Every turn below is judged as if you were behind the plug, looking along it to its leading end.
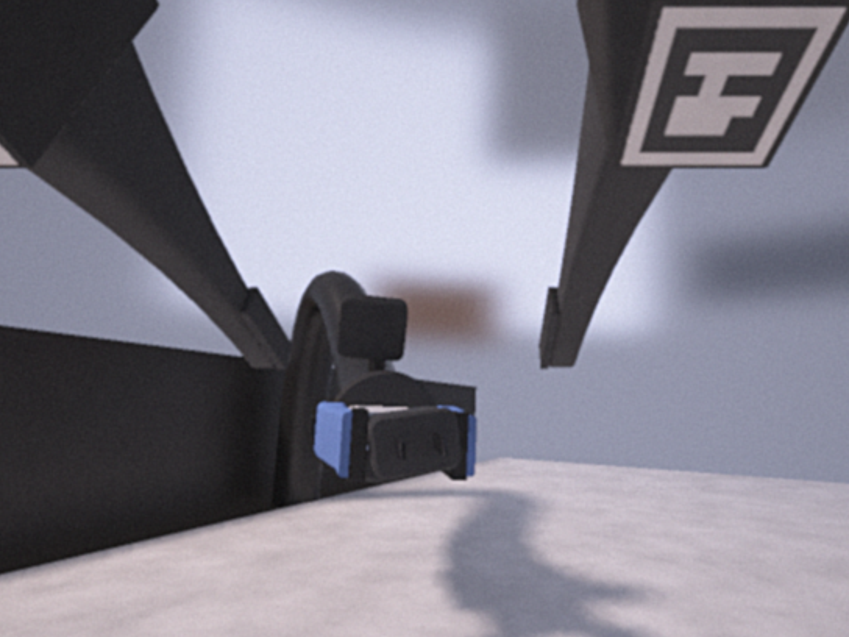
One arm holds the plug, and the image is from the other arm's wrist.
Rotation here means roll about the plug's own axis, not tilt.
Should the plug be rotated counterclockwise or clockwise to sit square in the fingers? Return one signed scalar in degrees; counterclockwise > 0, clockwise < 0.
+9.5
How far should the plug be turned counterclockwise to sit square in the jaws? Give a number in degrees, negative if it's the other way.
+9.5
